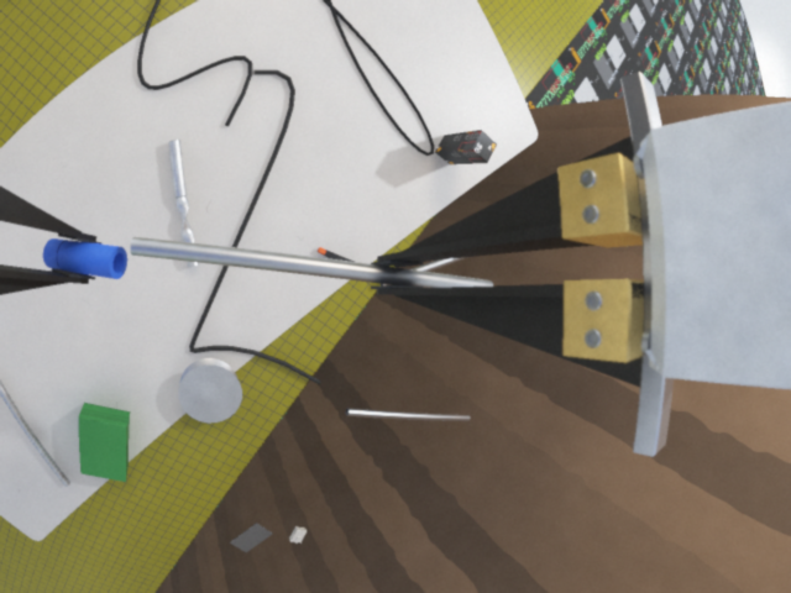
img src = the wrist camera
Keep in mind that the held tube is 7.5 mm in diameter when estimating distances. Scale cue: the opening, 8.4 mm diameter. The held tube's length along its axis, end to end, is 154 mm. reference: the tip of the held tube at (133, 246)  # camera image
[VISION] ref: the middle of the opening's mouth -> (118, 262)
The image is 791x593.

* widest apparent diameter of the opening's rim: 21 px
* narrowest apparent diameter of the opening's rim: 11 px
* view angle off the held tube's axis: 69°
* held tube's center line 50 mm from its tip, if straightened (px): (245, 260)
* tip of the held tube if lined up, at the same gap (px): (130, 264)
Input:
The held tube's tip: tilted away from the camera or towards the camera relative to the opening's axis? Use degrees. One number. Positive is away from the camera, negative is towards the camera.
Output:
-12
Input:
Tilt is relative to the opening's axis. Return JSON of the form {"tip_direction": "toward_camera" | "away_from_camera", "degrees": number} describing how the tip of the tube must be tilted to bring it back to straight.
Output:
{"tip_direction": "away_from_camera", "degrees": 12}
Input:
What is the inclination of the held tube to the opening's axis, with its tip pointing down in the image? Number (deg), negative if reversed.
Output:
+1
